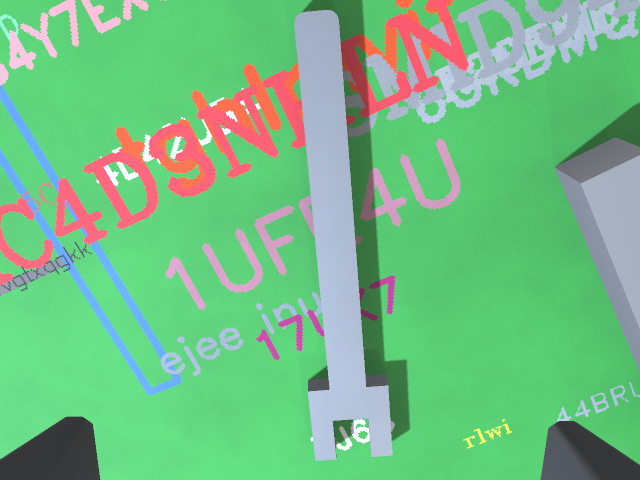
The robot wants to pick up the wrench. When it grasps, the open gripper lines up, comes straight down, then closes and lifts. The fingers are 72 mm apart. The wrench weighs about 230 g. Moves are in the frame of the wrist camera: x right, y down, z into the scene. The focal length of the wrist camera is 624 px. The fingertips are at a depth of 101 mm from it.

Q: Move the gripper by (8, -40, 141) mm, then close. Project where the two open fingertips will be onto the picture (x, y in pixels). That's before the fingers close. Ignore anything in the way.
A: (246, 226) and (432, 228)

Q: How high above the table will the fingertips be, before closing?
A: 6 mm

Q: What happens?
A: It's held firmly, and lifts cleanly.

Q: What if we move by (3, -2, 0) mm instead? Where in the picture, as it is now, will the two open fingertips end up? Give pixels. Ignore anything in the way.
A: (117, 446) and (563, 451)

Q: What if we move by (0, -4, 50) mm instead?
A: (170, 367) and (469, 369)
